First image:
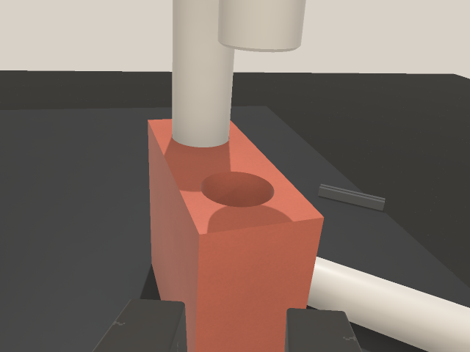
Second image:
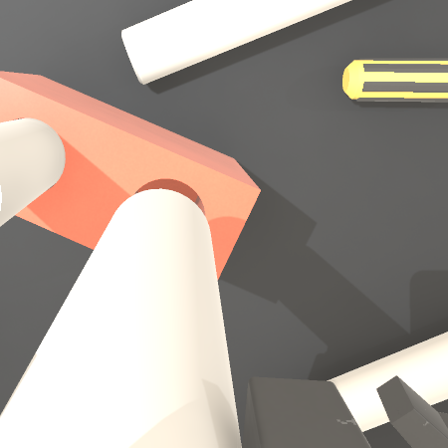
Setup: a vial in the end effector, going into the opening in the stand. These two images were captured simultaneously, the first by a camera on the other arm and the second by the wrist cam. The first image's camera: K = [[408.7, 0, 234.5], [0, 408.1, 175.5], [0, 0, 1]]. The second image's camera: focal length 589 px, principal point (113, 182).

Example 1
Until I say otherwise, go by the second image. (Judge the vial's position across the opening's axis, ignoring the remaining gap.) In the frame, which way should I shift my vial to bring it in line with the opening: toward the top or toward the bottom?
bottom
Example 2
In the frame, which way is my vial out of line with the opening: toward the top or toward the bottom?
top
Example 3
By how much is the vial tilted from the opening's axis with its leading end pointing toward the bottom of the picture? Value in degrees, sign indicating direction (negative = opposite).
-0.7
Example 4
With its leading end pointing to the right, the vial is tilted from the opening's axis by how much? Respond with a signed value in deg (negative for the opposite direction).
+1.2
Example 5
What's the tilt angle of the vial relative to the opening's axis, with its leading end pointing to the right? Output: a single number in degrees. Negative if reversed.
+1.2
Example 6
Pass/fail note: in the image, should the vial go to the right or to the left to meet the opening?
To the right
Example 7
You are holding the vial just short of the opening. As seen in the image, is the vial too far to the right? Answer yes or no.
No
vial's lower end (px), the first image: (258, 45)
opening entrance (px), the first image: (237, 187)
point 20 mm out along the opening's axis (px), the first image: (241, 133)
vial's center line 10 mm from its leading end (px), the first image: (261, 10)
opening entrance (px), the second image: (165, 217)
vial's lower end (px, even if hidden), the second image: (159, 238)
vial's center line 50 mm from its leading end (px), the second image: (143, 318)
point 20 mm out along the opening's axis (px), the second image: (164, 232)
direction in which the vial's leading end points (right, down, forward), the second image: [0.12, -0.17, 0.98]
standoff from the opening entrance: 47.1 mm
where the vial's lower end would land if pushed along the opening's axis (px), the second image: (163, 202)
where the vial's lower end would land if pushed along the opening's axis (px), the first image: (246, 183)
